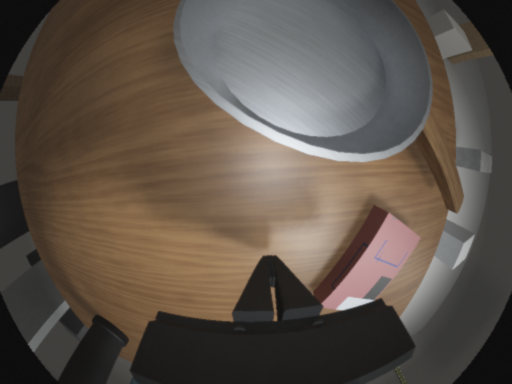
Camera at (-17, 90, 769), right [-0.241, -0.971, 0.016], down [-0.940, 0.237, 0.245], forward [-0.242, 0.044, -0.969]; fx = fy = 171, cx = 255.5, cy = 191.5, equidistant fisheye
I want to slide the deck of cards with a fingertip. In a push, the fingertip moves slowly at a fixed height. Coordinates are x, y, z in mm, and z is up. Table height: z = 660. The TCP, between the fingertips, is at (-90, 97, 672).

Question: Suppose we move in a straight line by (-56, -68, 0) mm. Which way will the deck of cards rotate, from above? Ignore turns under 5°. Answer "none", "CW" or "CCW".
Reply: CCW

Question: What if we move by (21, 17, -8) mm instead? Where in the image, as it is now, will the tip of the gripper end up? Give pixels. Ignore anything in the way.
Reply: (237, 234)

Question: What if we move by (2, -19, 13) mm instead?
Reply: (299, 262)

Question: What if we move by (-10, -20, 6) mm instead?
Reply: (301, 268)
